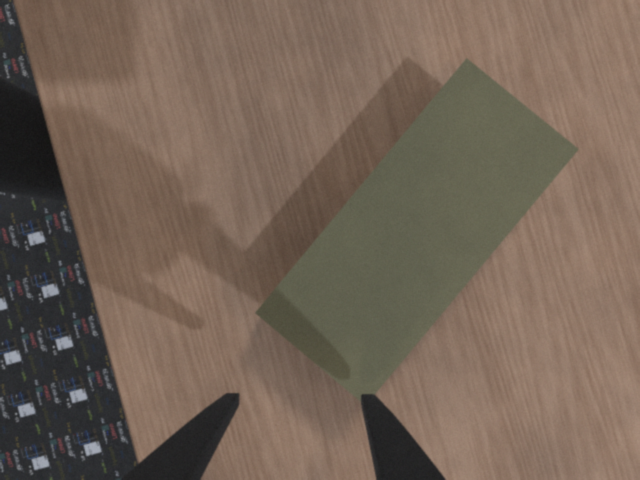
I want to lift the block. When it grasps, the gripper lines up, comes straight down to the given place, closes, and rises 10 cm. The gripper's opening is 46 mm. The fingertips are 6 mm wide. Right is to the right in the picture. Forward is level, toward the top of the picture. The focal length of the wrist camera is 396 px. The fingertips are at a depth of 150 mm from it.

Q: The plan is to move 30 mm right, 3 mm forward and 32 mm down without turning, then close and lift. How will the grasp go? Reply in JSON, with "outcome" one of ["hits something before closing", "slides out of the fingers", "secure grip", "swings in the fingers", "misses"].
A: {"outcome": "slides out of the fingers"}
